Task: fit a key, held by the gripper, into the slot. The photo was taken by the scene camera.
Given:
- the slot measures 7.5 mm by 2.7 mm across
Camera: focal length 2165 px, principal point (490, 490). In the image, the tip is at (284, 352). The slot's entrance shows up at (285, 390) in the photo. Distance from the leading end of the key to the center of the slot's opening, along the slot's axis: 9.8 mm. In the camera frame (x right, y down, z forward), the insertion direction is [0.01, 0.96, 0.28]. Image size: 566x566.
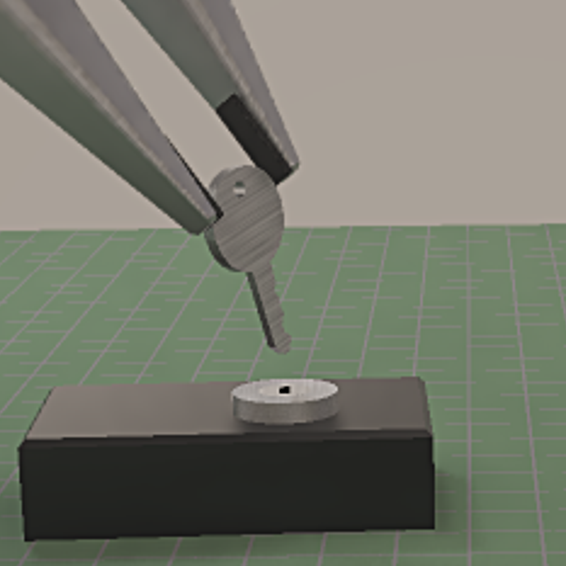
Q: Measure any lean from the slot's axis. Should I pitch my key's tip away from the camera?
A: No.

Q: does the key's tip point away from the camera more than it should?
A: yes

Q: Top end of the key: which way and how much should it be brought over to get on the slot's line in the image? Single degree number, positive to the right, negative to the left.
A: 13.8°

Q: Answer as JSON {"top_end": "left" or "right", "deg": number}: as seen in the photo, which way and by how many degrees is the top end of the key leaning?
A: {"top_end": "left", "deg": 13.8}

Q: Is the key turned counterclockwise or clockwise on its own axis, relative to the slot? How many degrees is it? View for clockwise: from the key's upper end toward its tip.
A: Unclear from this view: probably between 50.0 degrees clockwise and 10.0 degrees clockwise. I'd look again from closer, or from another side.

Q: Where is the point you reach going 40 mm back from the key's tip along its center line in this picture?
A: (238, 202)

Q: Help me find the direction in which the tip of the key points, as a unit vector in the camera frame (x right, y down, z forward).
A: [0.23, 0.88, 0.42]

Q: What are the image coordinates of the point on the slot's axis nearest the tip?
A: (283, 352)
